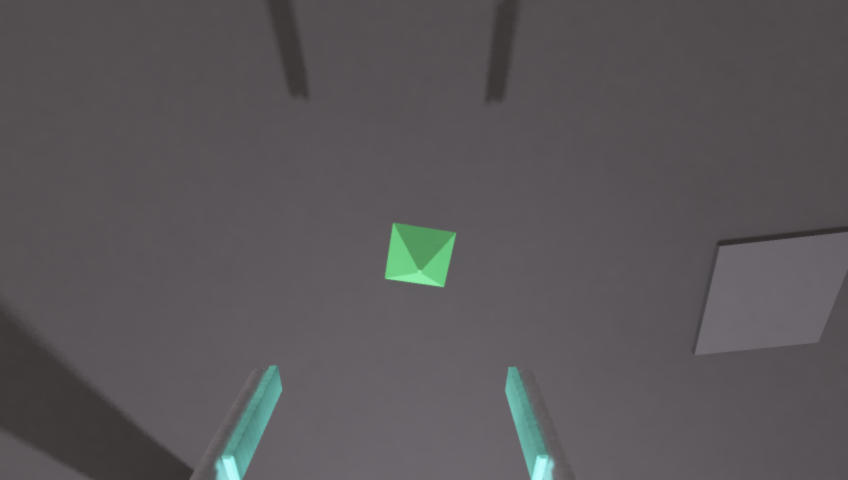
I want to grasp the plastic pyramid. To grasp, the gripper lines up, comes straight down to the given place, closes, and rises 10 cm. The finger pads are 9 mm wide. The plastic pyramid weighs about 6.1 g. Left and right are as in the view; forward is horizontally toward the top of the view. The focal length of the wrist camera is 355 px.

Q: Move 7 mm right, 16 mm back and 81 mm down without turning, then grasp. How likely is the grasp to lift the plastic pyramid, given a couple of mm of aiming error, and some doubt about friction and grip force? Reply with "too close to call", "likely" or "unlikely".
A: unlikely

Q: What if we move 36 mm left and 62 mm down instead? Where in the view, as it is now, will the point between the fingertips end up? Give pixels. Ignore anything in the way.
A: (322, 275)

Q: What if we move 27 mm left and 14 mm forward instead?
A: (295, 341)
